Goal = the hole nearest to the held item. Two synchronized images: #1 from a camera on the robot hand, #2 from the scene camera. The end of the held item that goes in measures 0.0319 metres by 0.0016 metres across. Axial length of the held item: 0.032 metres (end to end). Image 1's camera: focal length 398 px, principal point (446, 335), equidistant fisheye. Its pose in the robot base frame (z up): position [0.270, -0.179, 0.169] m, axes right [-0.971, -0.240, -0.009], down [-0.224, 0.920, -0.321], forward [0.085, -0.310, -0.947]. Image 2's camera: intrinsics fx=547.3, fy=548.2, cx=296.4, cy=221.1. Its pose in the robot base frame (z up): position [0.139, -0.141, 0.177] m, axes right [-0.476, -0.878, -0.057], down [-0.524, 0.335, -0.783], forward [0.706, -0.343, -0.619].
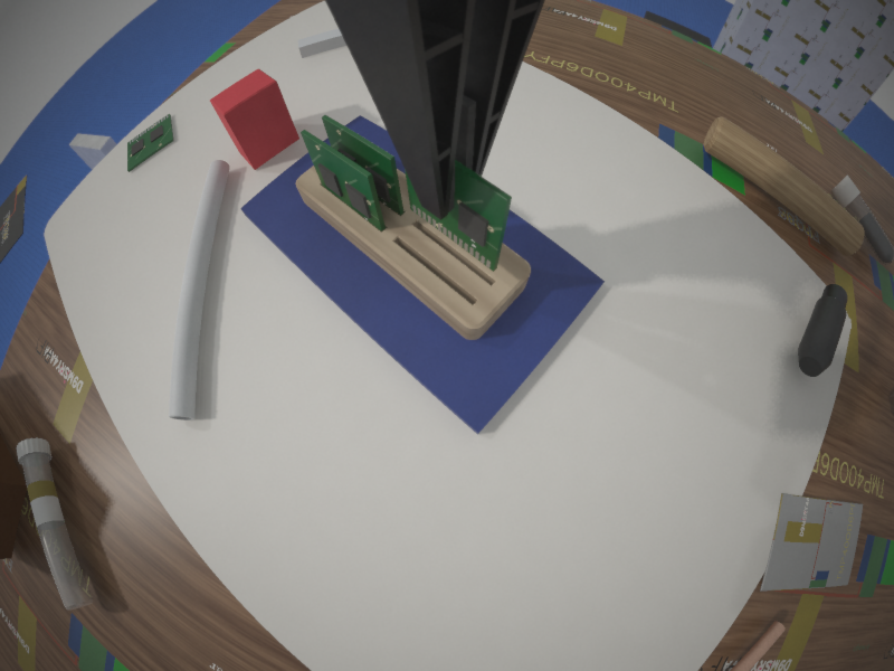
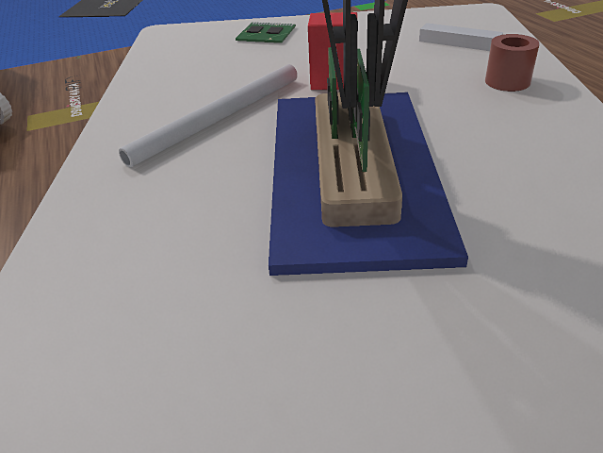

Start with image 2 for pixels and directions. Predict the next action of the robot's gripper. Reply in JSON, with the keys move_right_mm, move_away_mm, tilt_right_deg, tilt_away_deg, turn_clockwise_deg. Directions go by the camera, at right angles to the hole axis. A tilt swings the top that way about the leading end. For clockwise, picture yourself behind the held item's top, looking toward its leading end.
{"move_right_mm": 0.0, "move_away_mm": -0.2, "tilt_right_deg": 0, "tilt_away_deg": 0, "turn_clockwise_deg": 0}
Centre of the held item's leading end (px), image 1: (452, 237)
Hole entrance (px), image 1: (452, 250)
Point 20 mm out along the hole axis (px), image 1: (452, 211)
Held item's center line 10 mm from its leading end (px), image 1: (452, 217)
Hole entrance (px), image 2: (360, 165)
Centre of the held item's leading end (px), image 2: (360, 148)
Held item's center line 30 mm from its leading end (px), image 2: (362, 70)
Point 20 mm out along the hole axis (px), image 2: (361, 117)
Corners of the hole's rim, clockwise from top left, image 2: (354, 144), (359, 143), (367, 190), (361, 190)
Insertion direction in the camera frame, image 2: [0.06, 0.78, 0.62]
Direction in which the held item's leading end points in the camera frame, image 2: [0.05, 0.79, 0.62]
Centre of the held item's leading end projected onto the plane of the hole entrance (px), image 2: (360, 165)
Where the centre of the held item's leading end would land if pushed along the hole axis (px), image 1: (452, 250)
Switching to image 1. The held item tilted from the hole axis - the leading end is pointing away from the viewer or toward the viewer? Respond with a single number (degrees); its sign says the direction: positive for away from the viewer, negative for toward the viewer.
0
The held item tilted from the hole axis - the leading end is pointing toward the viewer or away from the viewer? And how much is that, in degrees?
0°
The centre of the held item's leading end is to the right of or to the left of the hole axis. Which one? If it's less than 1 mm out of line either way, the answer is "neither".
neither
